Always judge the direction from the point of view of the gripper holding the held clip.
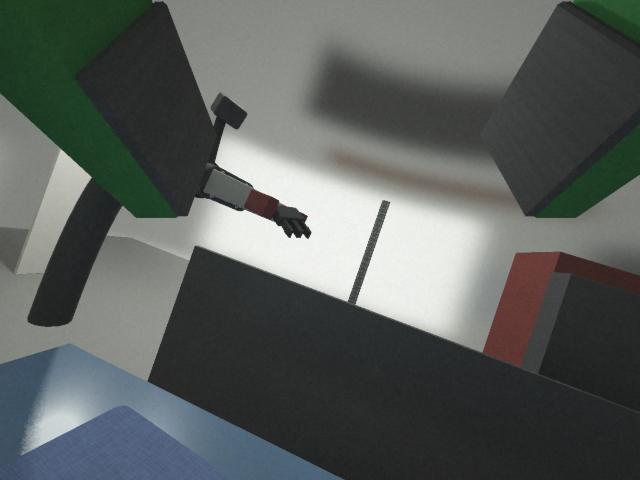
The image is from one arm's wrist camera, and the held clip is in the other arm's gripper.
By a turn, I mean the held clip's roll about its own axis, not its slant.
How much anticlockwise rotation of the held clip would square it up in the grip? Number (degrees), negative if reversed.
18
